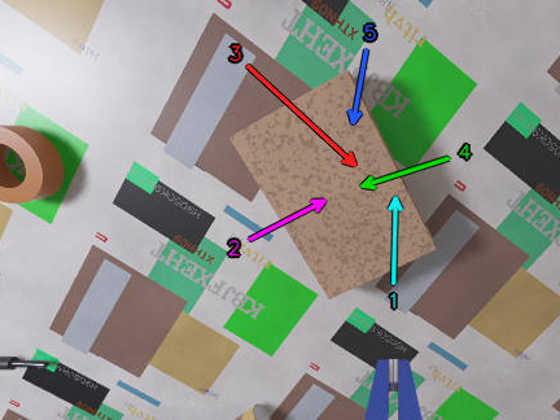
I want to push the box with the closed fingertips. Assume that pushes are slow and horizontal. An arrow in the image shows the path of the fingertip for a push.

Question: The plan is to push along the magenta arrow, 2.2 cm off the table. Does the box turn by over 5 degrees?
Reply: No.
